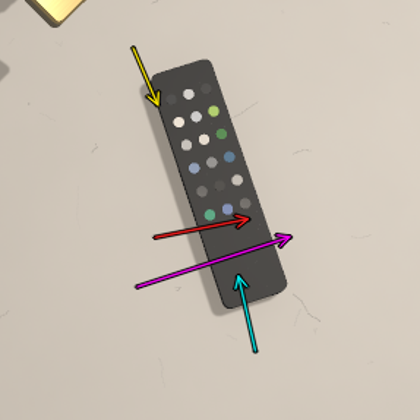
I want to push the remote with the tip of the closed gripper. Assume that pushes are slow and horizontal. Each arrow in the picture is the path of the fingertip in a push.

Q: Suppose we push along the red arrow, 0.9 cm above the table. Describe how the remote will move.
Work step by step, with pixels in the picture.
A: The push goes from [154, 237] to [247, 219].
In the picture, it goes mostly right.
The center of mass is at [217, 182].
The push's line passes below the center of mass.
Pushing right, below the center of mass, turns it counterclockwise.
Answer: It slides, and turns counterclockwise by about 30° (seen from above).
